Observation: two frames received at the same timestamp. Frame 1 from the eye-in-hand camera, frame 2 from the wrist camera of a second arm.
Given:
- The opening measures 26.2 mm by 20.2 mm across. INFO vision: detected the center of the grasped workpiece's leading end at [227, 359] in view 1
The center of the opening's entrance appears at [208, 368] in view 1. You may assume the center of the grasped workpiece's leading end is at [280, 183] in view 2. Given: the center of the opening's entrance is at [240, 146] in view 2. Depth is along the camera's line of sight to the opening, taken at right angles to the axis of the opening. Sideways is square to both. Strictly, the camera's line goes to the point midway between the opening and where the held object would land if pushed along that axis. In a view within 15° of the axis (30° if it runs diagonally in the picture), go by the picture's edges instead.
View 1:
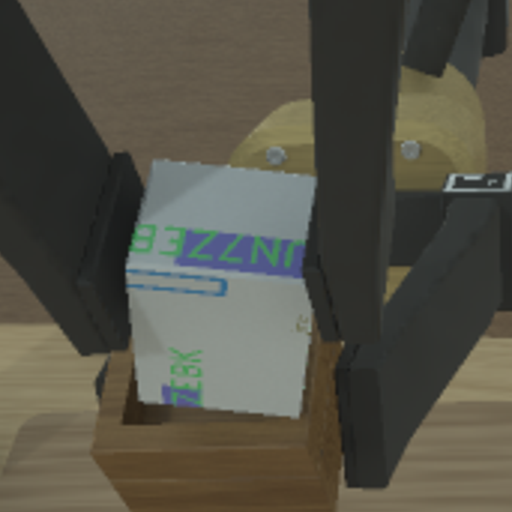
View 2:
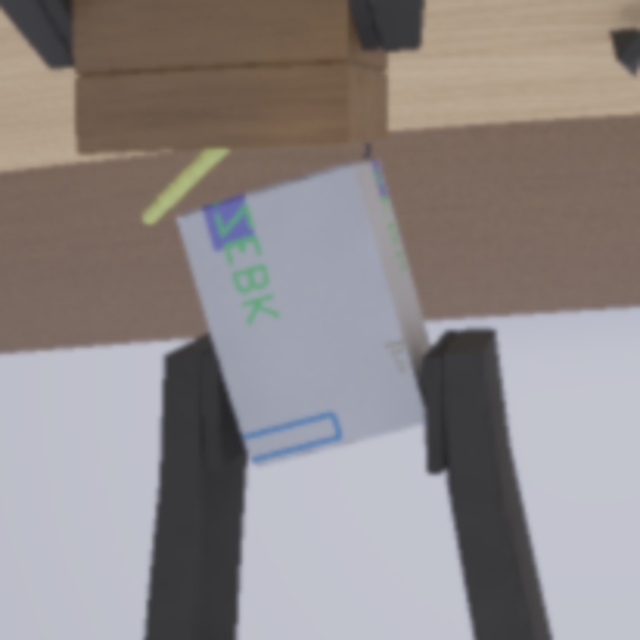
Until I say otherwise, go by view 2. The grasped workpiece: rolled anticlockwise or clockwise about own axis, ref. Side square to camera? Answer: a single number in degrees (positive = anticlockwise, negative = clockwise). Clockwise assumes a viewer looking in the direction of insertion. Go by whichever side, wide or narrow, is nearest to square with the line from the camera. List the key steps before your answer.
Across its leading end, its midline runs from [201, 207] to [361, 159]
Square to the camera, that would run from [197, 208] to [363, 159]
So it's rolled about 14° anticlockwise
Final answer: 14
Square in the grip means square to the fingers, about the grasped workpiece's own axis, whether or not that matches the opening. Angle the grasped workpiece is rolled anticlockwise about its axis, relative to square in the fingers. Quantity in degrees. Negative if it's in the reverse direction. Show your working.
Across its leading end, its midline runs from [201, 207] to [361, 159]
Square in the fingers, that would run from [201, 207] to [361, 159]
So it's rolled about 0°
Final answer: 0
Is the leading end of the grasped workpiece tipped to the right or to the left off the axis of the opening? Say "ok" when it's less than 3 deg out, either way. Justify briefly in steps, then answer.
Leading end at [280, 183]
30 mm back along its center line: [341, 395]
If it were straight, that would be at [288, 402]
The difference has a component of 53.4 px to the right
At about 7.23 px/mm, that's 53.4 / 7.23 = 7.4 mm
Its back end leans asin(7.4 / 30) = 14° that way, so its leading end points to the left
Final answer: left
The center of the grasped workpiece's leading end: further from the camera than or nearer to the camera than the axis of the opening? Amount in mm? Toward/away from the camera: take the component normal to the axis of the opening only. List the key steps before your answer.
View 2: leading end at [280, 183], opening at [240, 146]
View 1: leading end at [227, 359], opening at [208, 368]
Let g be the gap along the axis, d the offset away from view 2's camera, and s the offset to the right in view 2
s ≈ 5.2 mm
In view 2 it looks 5.2 mm out along the axis: 1.0 g - 0.01 d = 5.2
In view 1 it looks 3.3 mm across the axis (right is positive): -0.7 d + 0.72 s = 3.3
Solving: g = 5.2 mm, d = 0.6 mm
Final answer: 0.6 mm further
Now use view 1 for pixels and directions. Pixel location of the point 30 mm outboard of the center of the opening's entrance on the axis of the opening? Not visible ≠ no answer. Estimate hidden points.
[154, 253]
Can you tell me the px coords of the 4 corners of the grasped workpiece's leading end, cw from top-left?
[162, 306], [308, 321], [295, 416], [144, 400]
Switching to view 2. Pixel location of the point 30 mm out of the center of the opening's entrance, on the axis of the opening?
[248, 368]
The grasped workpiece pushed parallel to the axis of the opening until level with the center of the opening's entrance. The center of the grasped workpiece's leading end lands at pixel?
[279, 145]
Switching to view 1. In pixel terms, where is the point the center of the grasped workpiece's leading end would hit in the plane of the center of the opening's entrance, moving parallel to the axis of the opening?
[235, 377]
